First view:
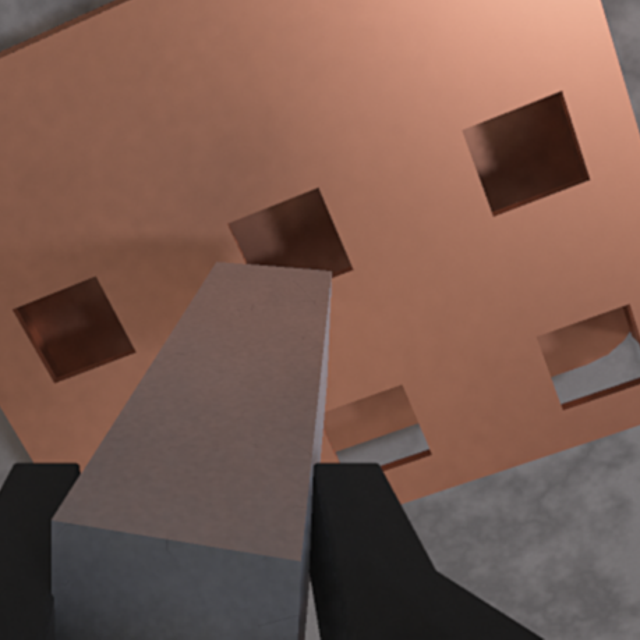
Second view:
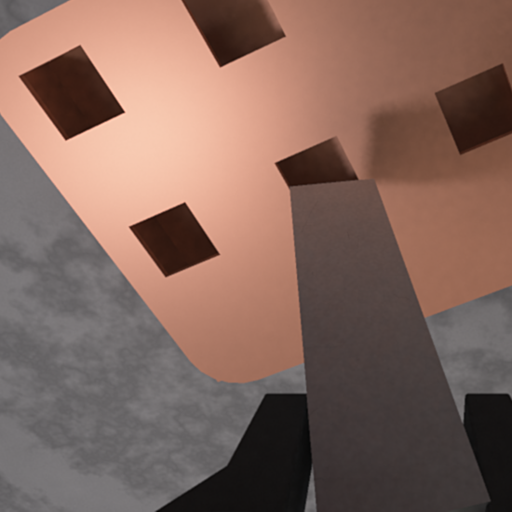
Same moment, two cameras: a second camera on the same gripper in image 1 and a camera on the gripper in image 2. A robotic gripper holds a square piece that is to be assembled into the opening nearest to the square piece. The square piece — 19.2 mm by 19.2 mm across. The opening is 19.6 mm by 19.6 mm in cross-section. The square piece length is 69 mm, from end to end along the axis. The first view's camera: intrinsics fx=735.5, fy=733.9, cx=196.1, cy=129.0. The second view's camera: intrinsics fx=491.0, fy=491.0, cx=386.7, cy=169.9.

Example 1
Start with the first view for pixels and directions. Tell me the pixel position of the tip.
[271, 321]
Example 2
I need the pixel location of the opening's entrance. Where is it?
[290, 247]
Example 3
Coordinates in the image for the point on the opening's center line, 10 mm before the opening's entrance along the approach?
[296, 270]
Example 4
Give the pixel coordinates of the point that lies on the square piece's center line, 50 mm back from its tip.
[216, 502]
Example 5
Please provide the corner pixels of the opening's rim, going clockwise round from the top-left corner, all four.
[227, 223], [318, 187], [353, 270], [264, 303]
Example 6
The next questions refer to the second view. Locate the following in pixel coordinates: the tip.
[334, 216]
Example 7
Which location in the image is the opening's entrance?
[320, 178]
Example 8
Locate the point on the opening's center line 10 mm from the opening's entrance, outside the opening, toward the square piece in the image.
[317, 193]
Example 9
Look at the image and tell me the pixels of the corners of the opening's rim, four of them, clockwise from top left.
[274, 162], [336, 135], [366, 194], [306, 219]
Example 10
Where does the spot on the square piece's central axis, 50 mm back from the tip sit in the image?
[373, 410]
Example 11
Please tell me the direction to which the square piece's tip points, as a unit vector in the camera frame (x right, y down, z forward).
[-0.21, -0.51, 0.84]
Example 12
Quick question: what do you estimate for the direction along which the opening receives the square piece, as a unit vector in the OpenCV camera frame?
[-0.02, -0.37, 0.93]
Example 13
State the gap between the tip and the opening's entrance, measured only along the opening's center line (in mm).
26.4 mm
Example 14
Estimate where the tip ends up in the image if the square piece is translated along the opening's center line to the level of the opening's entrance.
[341, 174]
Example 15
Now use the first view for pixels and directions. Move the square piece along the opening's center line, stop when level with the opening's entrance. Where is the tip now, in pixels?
[261, 252]
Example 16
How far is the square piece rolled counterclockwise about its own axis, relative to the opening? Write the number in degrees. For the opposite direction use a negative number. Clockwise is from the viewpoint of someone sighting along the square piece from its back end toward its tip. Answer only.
-24.0
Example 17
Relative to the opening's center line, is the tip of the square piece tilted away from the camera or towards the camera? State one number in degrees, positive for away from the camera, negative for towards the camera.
11.4
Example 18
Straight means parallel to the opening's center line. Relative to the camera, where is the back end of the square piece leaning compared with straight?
Toward the camera
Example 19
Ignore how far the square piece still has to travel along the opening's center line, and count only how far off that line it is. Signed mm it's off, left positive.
6.0 mm
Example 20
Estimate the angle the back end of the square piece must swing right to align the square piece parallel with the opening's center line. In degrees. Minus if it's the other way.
8.9
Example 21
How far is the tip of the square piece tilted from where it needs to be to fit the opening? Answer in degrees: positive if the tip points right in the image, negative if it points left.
+8.9°
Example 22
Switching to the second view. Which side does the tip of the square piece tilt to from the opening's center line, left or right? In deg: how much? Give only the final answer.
Left, 12.9 degrees
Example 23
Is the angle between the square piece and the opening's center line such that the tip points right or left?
Left
